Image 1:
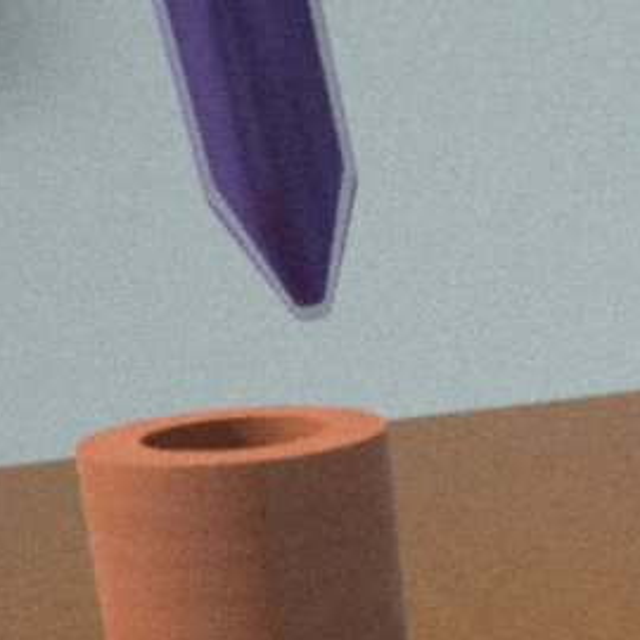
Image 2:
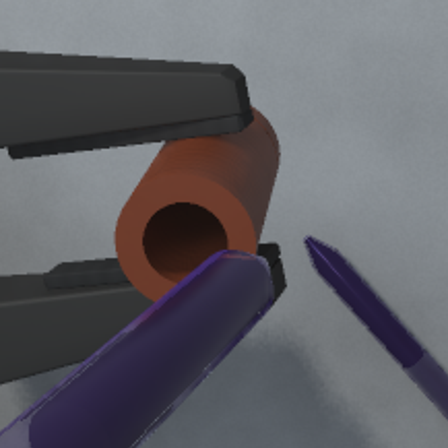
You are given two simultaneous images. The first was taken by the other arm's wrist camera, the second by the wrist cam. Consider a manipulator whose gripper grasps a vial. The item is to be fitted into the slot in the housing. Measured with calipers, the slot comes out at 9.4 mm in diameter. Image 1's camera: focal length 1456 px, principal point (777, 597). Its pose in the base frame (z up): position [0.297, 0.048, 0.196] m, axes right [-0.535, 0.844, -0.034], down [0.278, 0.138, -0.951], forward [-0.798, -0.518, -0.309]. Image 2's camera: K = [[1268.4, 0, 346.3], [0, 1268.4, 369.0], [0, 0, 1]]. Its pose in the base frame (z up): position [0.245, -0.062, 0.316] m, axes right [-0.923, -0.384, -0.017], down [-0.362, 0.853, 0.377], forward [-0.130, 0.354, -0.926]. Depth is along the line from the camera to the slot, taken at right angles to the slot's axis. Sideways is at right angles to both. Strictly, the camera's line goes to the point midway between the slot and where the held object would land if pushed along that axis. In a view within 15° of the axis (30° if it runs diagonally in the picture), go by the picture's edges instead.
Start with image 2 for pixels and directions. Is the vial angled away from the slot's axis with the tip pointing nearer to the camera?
Yes
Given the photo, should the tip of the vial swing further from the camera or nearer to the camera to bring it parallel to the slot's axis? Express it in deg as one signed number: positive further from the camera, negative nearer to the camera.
6
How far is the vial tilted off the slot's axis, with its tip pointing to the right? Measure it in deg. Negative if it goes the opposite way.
14
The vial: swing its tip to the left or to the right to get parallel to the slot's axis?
Left
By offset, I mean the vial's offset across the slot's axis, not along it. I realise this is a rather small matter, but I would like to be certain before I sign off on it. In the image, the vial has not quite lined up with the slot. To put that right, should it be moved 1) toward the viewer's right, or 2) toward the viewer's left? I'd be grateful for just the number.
2
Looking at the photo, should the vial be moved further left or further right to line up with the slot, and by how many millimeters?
Further left, 8.3 mm
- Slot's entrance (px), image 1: (235, 432)
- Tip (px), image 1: (312, 314)
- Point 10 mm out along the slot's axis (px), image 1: (209, 238)
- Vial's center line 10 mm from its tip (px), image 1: (270, 137)
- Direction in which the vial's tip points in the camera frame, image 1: [0.05, 0.84, 0.54]
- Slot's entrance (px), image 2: (185, 243)
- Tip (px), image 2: (259, 265)
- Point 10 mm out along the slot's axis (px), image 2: (172, 273)
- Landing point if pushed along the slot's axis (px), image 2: (263, 250)
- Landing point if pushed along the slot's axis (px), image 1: (323, 403)
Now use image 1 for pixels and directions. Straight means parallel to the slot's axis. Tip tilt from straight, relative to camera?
13° away from the camera.
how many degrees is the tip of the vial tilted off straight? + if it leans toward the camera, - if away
-13°
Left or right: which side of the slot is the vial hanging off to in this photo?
right
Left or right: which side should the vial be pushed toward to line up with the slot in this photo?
left
